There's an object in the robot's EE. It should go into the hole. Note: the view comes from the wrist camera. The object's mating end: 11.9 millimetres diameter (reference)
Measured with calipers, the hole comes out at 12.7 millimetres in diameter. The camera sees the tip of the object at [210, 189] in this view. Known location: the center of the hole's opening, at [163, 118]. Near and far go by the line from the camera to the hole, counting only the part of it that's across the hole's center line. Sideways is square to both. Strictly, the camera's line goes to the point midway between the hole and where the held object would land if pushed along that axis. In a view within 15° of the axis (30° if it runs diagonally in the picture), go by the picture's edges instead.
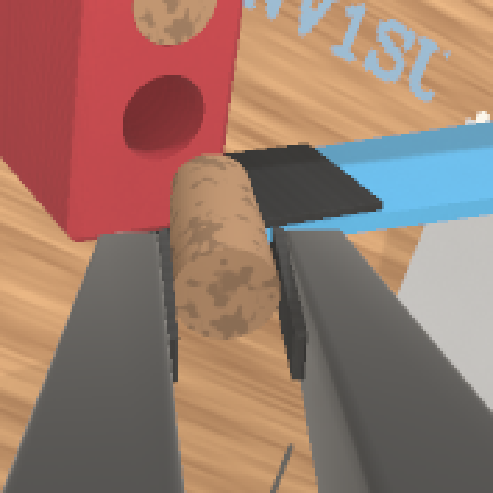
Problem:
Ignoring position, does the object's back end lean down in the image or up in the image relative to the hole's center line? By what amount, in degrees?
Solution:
down, 18°
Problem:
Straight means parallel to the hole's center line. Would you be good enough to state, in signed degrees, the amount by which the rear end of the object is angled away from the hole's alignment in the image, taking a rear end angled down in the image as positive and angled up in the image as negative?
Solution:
+18°
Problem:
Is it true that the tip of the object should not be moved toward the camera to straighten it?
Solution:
No
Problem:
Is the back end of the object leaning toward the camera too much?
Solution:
Yes
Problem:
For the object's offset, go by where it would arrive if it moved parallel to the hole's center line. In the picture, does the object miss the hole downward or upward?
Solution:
It misses downward in the picture.
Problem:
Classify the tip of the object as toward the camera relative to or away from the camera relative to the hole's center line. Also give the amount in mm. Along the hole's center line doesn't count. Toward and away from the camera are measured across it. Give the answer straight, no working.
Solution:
away, 2.6 mm
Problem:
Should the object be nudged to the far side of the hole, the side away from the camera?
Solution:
No
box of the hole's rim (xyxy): [122, 74, 204, 160]
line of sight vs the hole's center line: 37°
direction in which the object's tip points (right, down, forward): [-0.02, -0.55, 0.83]
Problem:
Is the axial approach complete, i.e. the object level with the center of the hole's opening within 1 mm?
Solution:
no
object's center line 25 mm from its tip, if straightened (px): [311, 282]
